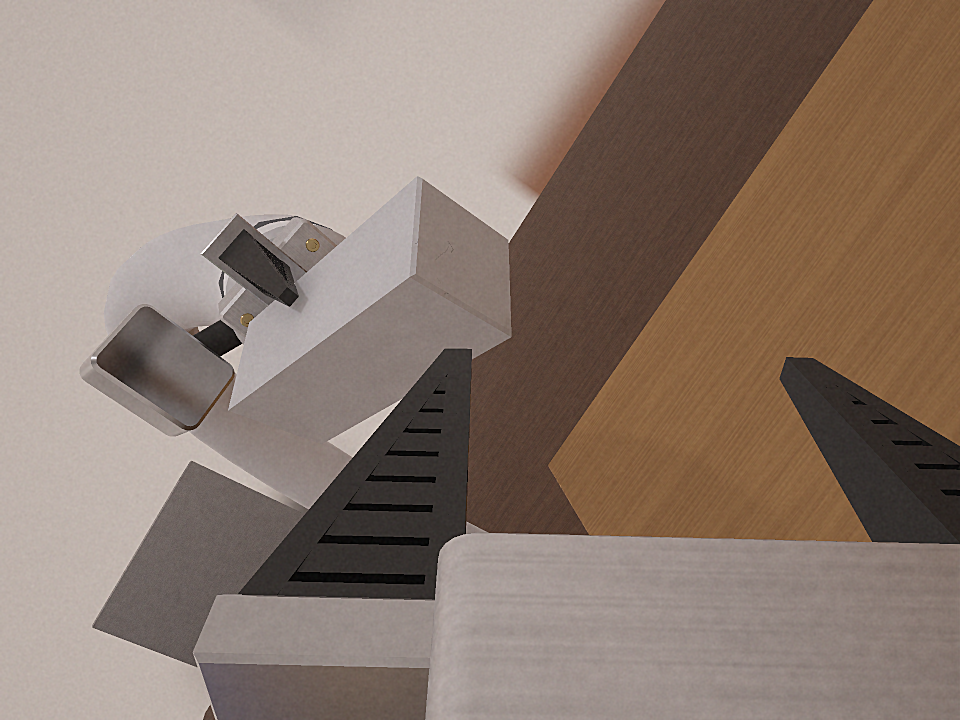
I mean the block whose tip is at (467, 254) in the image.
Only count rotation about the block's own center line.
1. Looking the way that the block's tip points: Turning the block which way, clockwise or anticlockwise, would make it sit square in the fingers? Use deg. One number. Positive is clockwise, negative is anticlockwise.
-15.2
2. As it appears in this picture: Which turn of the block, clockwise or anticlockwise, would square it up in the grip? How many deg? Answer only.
15.2° clockwise
